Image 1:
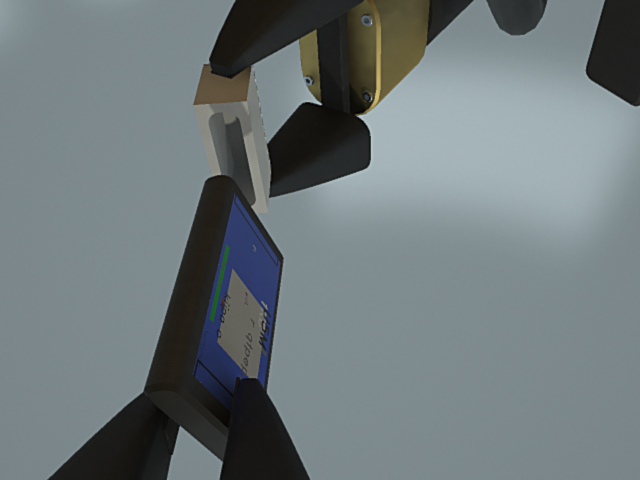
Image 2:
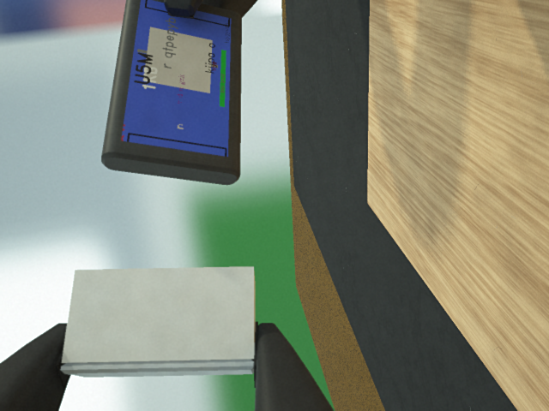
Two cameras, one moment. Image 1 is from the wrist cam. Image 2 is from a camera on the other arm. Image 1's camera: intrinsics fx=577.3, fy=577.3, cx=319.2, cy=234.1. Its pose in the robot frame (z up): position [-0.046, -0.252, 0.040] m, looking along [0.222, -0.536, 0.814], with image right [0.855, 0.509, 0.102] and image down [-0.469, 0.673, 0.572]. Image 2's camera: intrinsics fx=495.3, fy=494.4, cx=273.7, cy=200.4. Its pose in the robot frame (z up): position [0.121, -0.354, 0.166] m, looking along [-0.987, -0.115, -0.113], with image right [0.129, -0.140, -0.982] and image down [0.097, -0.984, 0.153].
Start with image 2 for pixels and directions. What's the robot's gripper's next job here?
Tilt the grasped cartridge's tail end 4 deg towards the camera, pivoting on its leading end. Twist it 17 deg clockwise, as seen from its tail end. Shift the grasped cartridge 1.2 mm right and 6.7 mm away from the camera. Then guide it straight in.

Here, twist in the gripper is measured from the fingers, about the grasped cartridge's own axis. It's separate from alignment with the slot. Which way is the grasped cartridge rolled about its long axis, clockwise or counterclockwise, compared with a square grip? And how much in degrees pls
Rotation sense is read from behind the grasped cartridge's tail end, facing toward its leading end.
Counterclockwise, 20 deg
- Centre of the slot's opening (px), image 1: [233, 163]
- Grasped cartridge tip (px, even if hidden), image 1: [246, 222]
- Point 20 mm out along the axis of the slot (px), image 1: [227, 203]
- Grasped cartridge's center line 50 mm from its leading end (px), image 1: [217, 368]
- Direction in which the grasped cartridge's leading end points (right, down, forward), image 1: [0.05, -0.71, 0.70]
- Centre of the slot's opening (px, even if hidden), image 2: [170, 276]
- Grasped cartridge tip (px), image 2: [172, 172]
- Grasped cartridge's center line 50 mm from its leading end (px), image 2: [183, 43]
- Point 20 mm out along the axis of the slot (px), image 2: [174, 209]
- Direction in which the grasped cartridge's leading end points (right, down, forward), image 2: [0.02, 0.89, -0.45]
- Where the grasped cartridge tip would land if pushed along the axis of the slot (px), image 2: [166, 269]
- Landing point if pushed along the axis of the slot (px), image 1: [253, 161]
